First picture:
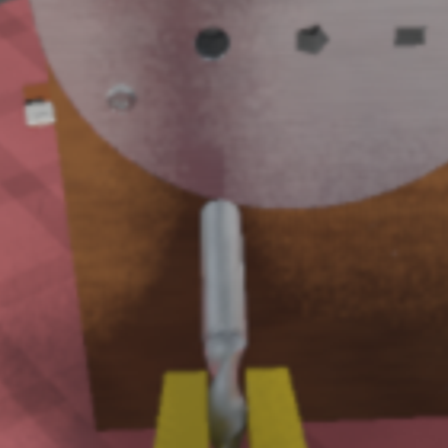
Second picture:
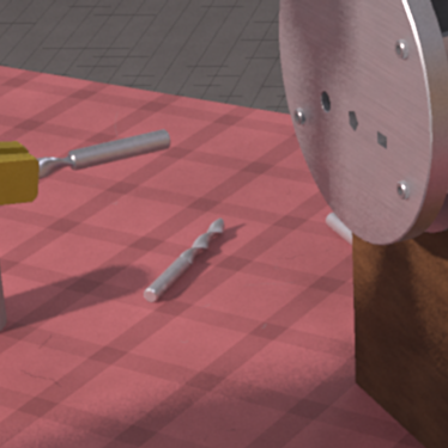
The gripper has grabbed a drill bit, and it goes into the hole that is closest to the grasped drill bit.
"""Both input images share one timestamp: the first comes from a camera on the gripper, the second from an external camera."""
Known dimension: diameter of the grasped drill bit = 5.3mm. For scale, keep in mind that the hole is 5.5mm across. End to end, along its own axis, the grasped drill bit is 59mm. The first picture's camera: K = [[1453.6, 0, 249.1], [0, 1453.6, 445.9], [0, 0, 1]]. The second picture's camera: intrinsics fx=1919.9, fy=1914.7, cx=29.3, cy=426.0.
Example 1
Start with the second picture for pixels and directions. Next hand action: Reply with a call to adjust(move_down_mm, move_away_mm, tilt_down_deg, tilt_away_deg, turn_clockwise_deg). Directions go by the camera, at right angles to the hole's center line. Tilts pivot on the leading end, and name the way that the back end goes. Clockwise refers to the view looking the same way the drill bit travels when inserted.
adjust(-0.1, 0.0, 0, 0, 0)
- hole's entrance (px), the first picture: (212, 43)
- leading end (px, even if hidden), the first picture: (220, 214)
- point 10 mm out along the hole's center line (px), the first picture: (213, 77)
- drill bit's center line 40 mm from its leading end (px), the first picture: (228, 419)
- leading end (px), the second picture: (167, 138)
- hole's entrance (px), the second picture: (325, 101)
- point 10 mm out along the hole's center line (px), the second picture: (290, 109)
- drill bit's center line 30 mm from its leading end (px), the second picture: (57, 164)
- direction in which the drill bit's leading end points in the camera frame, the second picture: [0.94, -0.25, 0.23]
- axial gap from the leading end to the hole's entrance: 45 mm
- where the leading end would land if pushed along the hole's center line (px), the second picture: (325, 102)
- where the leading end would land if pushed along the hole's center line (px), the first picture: (213, 44)
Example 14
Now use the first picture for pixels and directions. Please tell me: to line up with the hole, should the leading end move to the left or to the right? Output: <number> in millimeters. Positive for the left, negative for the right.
0
